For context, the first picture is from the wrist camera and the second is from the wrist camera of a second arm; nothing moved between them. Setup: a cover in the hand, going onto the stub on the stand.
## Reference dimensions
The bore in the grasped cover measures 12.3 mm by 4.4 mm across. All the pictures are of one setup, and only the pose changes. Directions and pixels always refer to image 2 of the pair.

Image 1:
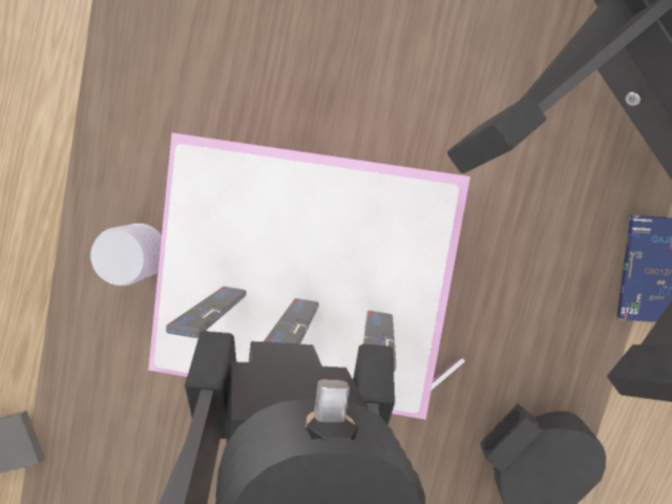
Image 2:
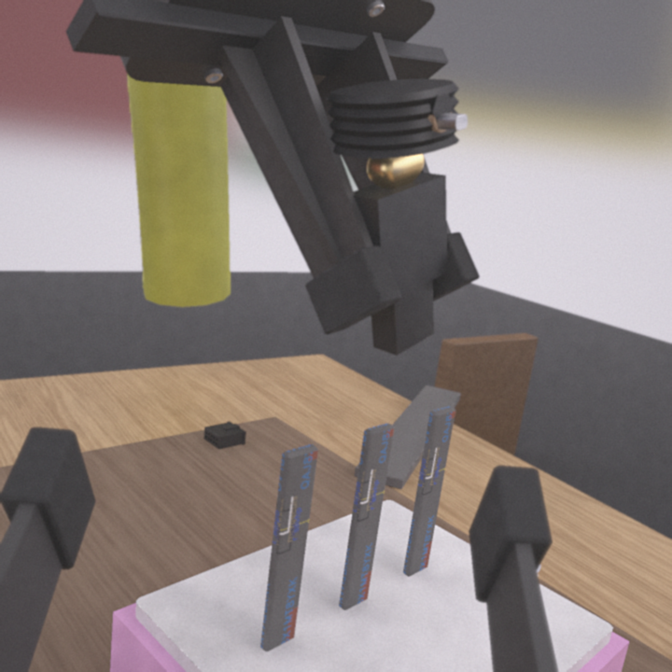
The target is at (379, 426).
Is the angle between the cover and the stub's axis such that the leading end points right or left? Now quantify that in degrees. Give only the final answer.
right, 10°
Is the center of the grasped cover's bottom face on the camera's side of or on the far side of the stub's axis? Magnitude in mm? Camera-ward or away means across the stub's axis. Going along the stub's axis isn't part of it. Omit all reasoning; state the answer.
camera's side, 9.4 mm
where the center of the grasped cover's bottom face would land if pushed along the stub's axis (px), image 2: (388, 440)

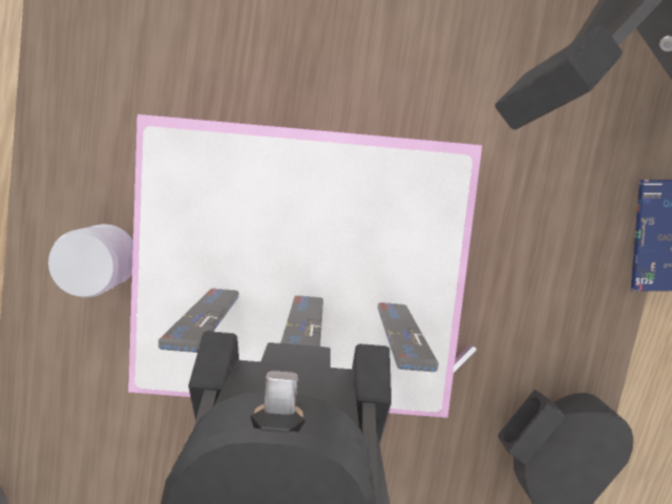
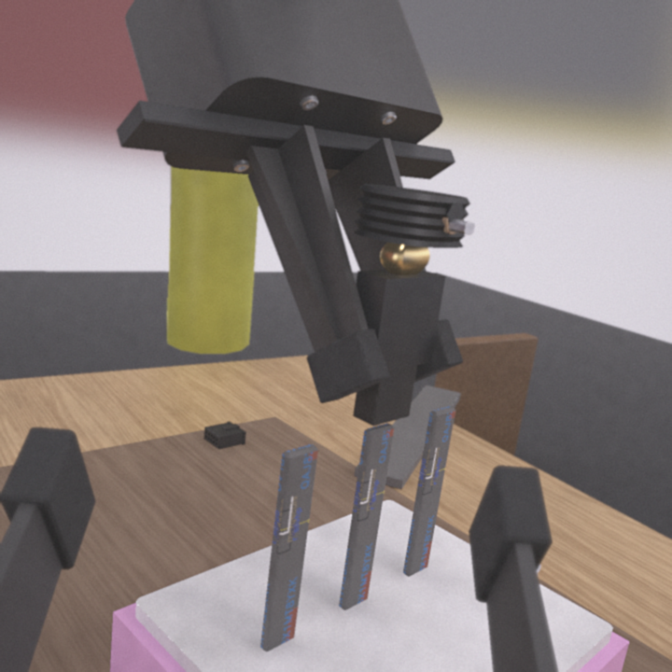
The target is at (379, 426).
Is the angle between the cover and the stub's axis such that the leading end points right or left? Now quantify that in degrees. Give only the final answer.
0°
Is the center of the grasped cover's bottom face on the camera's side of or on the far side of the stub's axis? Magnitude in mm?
0.0 mm
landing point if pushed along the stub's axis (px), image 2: (379, 426)

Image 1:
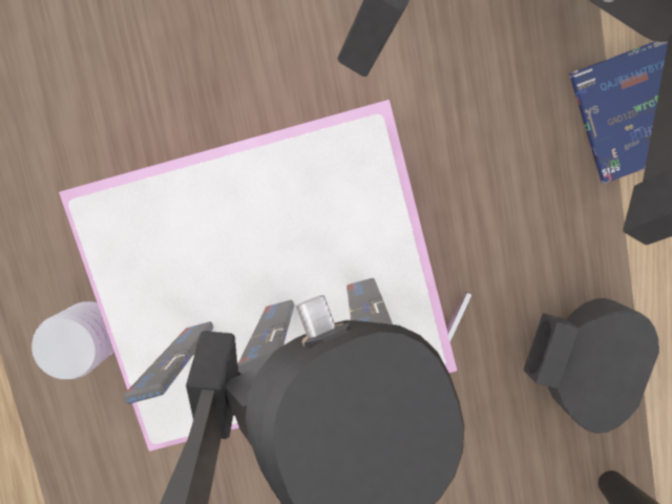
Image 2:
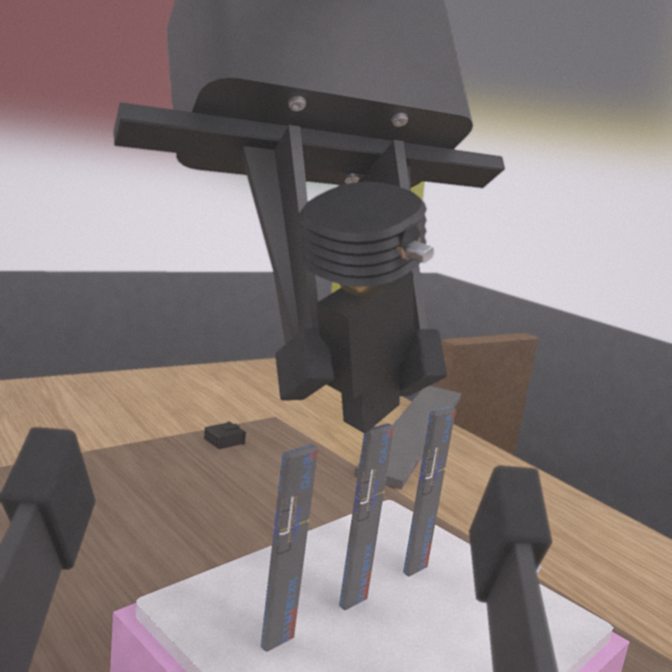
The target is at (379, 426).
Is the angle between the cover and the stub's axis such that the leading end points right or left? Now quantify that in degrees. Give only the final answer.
right, 8°
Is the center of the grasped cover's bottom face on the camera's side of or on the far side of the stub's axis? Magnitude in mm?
camera's side, 2.2 mm
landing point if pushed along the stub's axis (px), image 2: (369, 427)

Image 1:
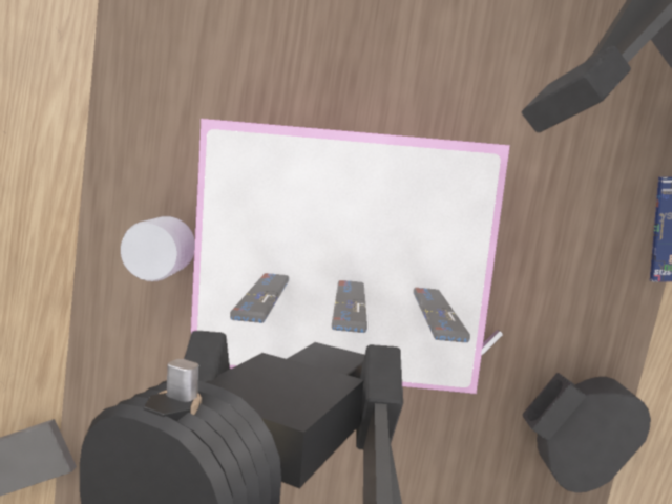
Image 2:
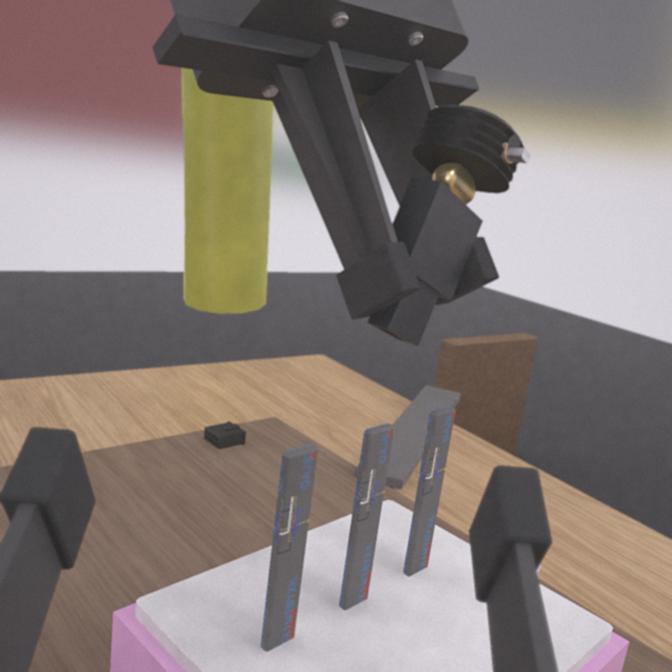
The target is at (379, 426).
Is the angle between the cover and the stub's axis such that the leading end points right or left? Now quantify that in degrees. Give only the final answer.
left, 14°
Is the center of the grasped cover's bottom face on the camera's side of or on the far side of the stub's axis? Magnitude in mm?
far side, 2.3 mm
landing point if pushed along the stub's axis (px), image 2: (379, 423)

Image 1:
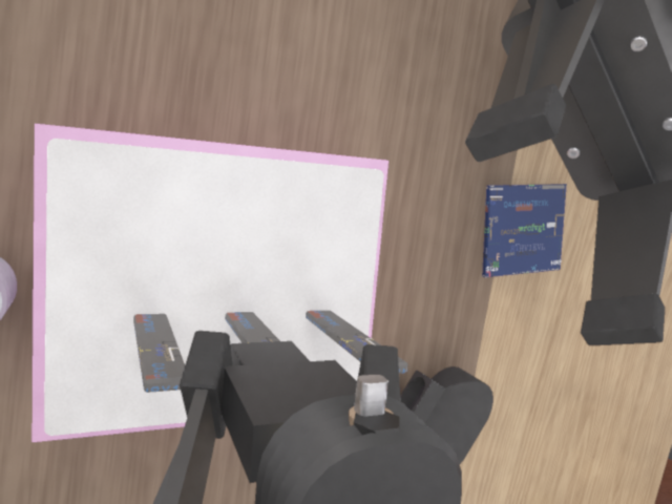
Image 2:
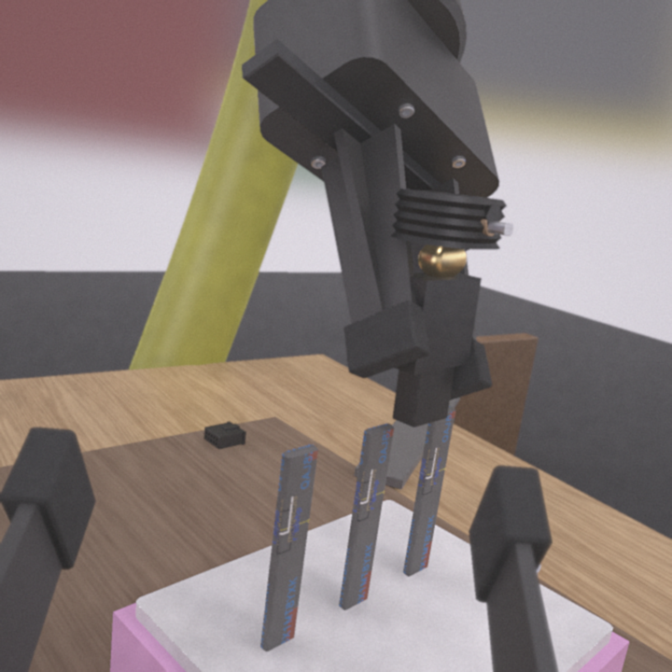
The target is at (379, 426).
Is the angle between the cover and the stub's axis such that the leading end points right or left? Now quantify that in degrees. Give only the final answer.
right, 1°
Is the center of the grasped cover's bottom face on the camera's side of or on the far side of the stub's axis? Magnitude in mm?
far side, 3.3 mm
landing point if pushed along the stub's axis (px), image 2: (418, 429)

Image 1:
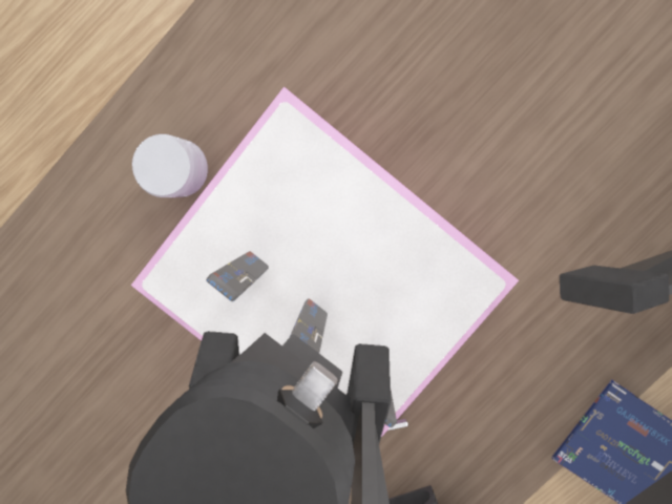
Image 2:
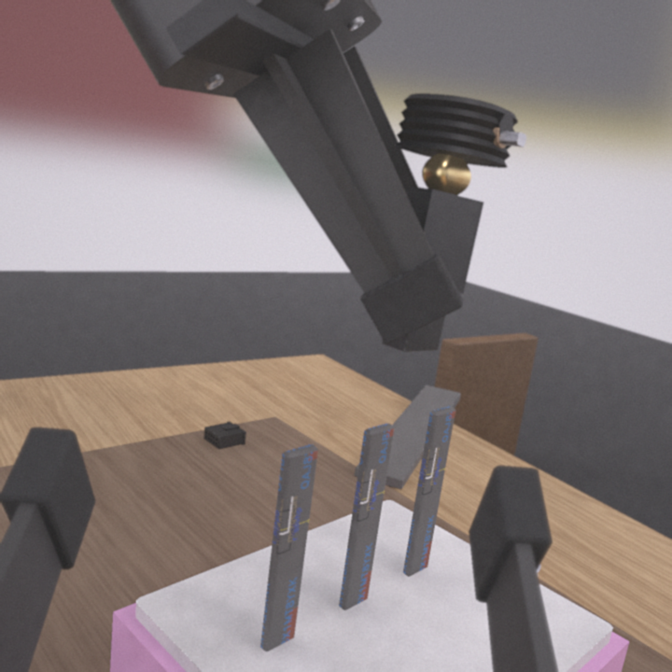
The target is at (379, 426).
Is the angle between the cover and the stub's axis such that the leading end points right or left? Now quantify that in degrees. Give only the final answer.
left, 3°
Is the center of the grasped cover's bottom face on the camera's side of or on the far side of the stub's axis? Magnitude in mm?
camera's side, 4.2 mm
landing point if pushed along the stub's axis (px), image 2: (396, 434)
